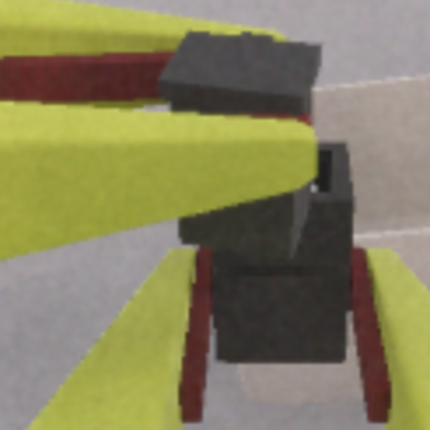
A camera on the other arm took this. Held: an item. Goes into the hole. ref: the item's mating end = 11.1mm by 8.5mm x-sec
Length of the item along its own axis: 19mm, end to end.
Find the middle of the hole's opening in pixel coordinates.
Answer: (281, 170)

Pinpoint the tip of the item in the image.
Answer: (246, 226)

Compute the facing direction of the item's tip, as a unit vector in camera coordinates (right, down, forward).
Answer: [0.01, 0.79, 0.61]

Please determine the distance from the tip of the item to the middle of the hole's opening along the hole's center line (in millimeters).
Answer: 2

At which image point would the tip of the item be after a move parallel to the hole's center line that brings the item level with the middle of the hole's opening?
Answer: (246, 247)

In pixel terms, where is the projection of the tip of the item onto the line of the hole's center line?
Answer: (281, 150)

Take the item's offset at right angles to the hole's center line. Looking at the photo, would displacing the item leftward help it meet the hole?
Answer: No

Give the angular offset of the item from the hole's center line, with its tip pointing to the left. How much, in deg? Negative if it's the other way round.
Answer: -0.4

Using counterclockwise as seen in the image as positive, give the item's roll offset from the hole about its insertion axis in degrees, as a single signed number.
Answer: -12.6

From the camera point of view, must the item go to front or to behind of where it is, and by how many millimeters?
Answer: To behind, 15 mm

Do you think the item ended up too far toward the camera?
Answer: Yes

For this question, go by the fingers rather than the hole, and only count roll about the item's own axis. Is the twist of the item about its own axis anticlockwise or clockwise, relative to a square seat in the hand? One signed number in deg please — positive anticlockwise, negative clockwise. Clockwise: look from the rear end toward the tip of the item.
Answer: -18.2

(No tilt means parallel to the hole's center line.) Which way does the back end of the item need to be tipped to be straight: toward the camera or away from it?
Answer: The back end needs to be tipped away from the camera.

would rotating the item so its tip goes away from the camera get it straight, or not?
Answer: no

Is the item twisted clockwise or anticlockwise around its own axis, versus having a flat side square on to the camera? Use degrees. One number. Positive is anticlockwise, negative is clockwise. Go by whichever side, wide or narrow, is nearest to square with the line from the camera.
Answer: -14.9
